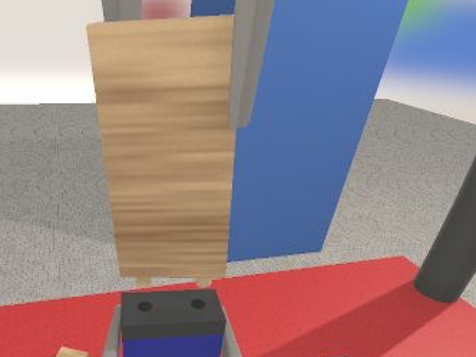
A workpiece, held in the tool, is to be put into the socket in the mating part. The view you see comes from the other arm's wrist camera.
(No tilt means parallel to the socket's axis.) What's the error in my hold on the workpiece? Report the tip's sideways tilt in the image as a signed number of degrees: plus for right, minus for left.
4°
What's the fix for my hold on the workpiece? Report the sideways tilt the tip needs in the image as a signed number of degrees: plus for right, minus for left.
-4°
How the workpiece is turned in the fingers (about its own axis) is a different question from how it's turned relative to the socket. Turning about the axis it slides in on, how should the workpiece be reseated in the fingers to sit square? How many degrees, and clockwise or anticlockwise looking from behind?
30 degrees clockwise
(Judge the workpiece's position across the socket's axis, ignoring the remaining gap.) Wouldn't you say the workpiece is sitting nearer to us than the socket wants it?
Yes
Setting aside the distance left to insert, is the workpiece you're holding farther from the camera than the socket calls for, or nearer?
Nearer
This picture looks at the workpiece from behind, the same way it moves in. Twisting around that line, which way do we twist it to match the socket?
Counterclockwise.
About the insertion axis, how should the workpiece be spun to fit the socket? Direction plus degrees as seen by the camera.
CCW 9°
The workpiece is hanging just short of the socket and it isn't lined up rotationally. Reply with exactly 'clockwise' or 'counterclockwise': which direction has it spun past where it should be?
clockwise
